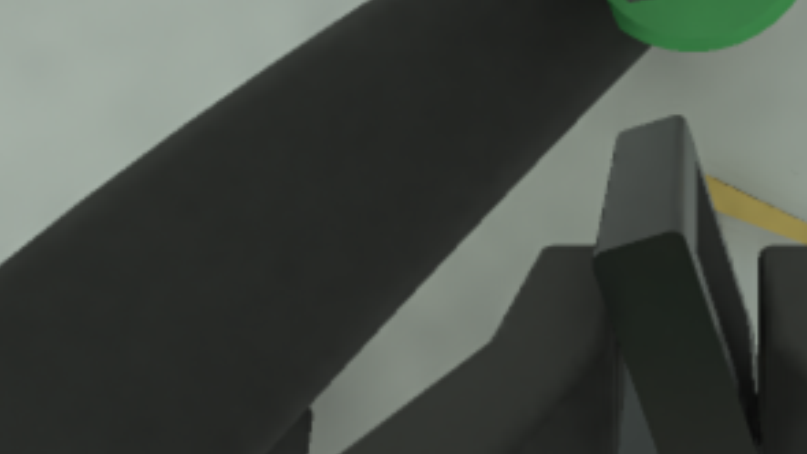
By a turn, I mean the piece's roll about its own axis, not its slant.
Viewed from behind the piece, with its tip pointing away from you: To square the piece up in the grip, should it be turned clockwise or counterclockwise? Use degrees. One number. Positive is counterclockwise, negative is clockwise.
-17
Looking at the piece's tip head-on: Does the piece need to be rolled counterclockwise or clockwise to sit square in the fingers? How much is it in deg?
counterclockwise, 17°
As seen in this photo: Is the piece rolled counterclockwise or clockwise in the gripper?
counterclockwise
